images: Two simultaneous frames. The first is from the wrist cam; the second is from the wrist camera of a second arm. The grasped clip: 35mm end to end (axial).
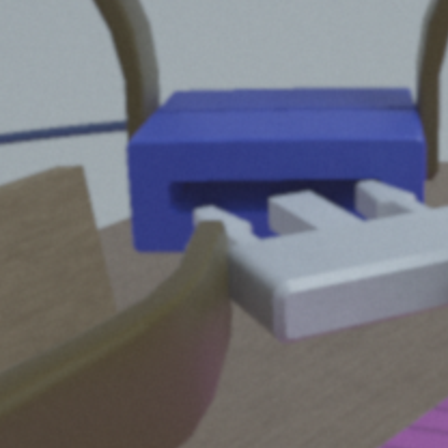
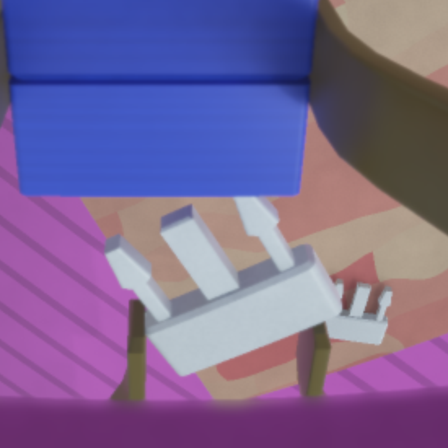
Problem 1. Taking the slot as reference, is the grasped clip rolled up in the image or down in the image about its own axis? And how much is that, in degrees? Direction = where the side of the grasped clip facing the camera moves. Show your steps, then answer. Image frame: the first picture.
Across its leading end, its midline runs from (287, 194) to (288, 223)
Matched to the slot, that would run from (287, 194) to (288, 223)
So it's rolled about 0°
Answer: 0°
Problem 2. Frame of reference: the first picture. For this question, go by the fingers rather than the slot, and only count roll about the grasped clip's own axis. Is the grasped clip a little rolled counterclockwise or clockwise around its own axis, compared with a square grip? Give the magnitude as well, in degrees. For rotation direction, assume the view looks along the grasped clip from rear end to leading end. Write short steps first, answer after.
Across its leading end, its midline runs from (287, 194) to (288, 223)
Square in the fingers, that would run from (287, 194) to (288, 223)
So it's rolled about 0°
Answer: 0°
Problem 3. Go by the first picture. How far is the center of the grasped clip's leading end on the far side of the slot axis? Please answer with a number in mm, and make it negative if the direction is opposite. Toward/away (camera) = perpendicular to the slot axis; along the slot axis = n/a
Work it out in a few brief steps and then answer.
The first picture: leading end at (288, 209), slot at (274, 196)
The second picture: leading end at (174, 216), slot at (159, 167)
Let g be the gap along the axis, d the offset away from the first picture's camera, and s the offset to the right in the first picture
s ≈ 2.3 mm
In the first picture it looks 1.3 mm out along the axis: 0.29 g + 0.96 d - 0.02 s = 1.3
In the second picture it looks 8.5 mm out along the axis: 0.84 g - 0.53 d - 0.14 s = 8.5
Solving: g = 9.6 mm, d = -1.5 mm
Answer: -1.5
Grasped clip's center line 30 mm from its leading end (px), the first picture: (397, 275)
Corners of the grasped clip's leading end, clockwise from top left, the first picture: (193, 209), (375, 180), (375, 208), (195, 240)
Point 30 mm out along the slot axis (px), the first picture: (256, 265)
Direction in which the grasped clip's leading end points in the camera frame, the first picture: [-0.48, -0.33, 0.81]
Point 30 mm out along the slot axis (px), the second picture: (159, 300)
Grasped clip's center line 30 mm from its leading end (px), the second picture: (249, 322)
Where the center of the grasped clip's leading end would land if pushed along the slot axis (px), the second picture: (175, 170)
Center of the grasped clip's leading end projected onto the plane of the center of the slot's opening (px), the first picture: (292, 190)
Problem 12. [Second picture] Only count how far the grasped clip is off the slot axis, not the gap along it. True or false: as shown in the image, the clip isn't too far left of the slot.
True
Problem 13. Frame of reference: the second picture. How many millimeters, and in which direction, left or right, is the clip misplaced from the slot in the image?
2.7 mm, right
